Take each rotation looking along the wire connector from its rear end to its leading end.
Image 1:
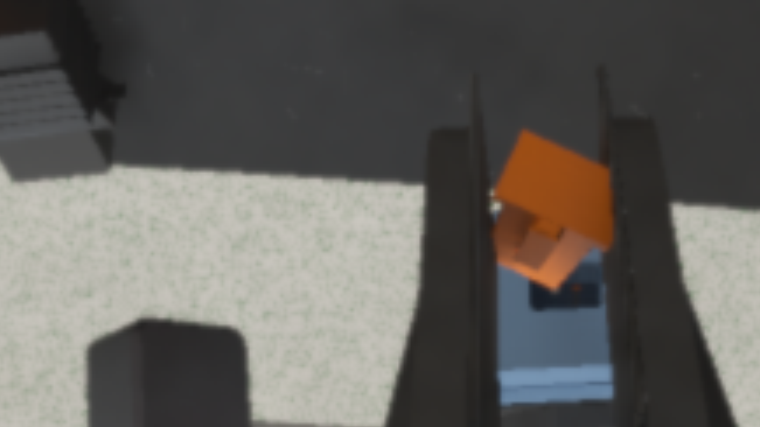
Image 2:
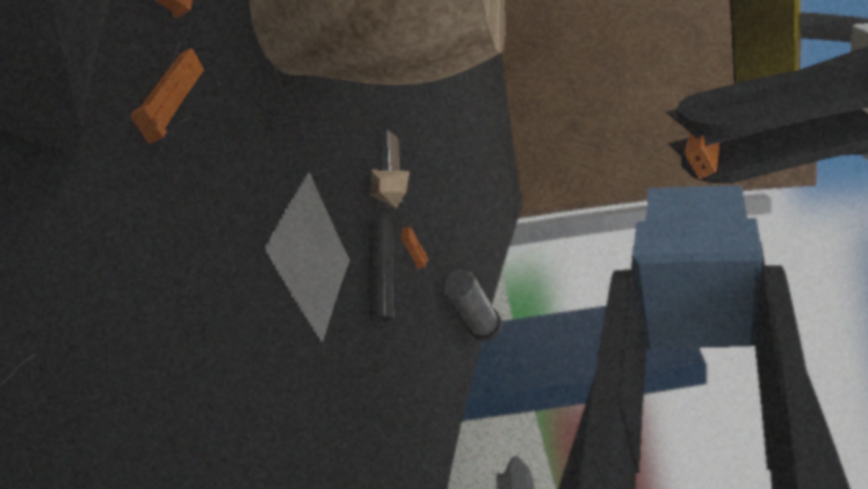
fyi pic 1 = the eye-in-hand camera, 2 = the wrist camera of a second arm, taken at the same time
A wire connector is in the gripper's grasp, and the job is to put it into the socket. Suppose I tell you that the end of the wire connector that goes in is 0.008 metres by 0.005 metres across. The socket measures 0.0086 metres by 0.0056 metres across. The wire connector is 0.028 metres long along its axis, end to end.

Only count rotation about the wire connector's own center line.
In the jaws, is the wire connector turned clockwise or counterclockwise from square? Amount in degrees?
Clockwise, 27 degrees
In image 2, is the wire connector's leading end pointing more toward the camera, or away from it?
Toward
